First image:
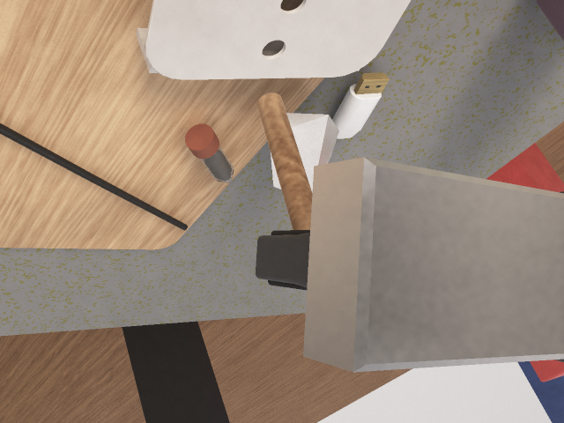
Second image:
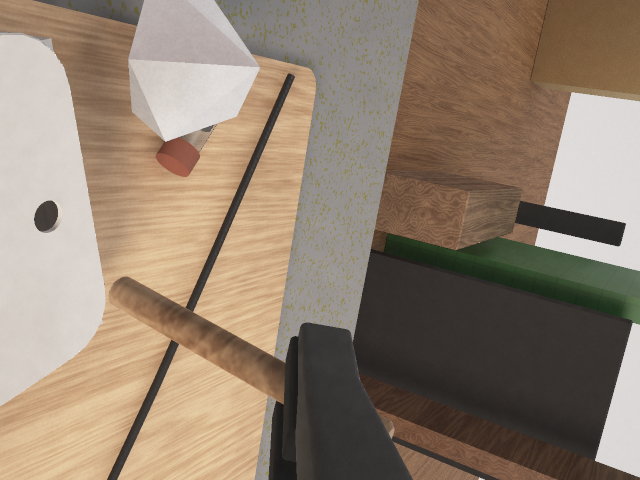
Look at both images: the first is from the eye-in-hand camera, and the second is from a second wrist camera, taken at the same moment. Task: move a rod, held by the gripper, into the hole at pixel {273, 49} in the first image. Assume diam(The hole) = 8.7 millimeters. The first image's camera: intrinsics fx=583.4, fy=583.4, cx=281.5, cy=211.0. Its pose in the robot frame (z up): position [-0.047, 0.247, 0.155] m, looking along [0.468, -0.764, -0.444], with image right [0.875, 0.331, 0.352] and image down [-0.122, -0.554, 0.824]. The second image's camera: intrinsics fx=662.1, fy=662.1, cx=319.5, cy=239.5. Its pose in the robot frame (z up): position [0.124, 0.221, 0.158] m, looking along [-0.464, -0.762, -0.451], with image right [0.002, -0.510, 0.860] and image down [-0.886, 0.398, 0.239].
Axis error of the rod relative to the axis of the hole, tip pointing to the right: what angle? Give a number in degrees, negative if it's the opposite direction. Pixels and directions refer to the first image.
+6
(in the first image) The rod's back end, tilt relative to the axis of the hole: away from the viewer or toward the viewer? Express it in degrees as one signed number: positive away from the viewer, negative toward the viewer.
-6
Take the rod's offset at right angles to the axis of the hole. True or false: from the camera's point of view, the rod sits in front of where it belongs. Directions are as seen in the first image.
True
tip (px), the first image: (268, 99)
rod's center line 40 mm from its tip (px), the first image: (301, 205)
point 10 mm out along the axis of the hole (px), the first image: (284, 70)
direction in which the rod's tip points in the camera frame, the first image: [-0.23, -0.82, 0.53]
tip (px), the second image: (117, 289)
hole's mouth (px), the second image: (48, 216)
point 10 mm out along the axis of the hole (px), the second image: (75, 225)
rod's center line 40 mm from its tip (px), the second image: (247, 362)
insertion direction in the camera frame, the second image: [-0.86, -0.24, 0.45]
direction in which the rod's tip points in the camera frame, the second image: [-0.84, -0.37, 0.40]
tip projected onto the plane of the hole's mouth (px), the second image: (49, 263)
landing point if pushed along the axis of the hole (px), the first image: (242, 43)
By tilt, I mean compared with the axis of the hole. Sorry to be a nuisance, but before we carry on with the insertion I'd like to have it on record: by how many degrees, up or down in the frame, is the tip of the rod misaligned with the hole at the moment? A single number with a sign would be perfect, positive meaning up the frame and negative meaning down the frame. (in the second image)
+7°
